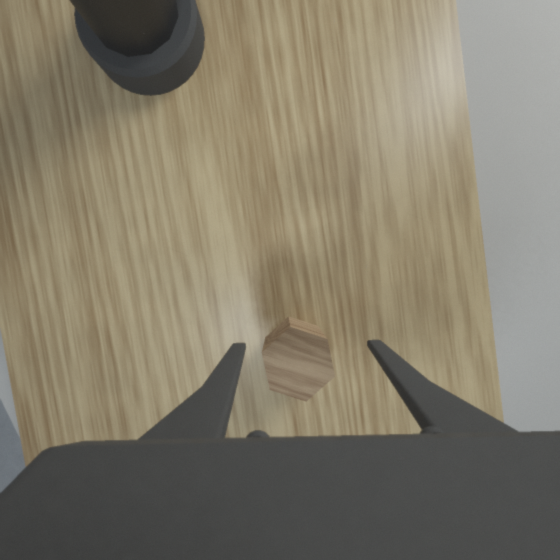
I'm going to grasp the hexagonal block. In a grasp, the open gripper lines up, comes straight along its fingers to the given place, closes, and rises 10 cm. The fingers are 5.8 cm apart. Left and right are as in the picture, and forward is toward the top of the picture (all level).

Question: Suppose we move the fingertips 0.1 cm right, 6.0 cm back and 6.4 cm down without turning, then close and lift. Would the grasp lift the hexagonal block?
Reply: No.

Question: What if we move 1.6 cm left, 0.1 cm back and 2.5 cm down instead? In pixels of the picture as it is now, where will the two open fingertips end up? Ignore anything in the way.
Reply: [226, 333] and [324, 331]

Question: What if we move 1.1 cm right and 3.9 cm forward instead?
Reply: [269, 264] and [391, 261]

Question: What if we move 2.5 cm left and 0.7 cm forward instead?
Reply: [194, 330] and [315, 328]

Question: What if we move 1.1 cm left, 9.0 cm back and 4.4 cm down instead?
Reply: [240, 452] and [324, 451]
